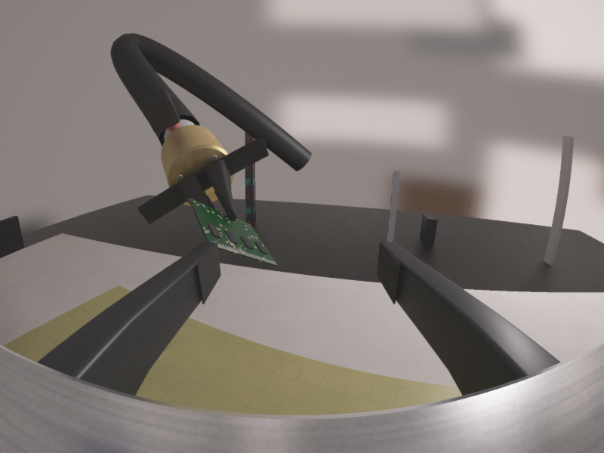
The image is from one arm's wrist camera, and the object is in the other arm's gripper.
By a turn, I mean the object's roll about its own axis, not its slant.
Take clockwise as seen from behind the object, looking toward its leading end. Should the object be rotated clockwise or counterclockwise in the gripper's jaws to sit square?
counterclockwise
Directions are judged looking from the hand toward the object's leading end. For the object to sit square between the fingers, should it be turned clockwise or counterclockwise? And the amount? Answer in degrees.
30 degrees counterclockwise
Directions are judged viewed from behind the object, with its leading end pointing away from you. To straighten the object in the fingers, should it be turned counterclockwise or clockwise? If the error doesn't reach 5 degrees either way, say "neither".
counterclockwise
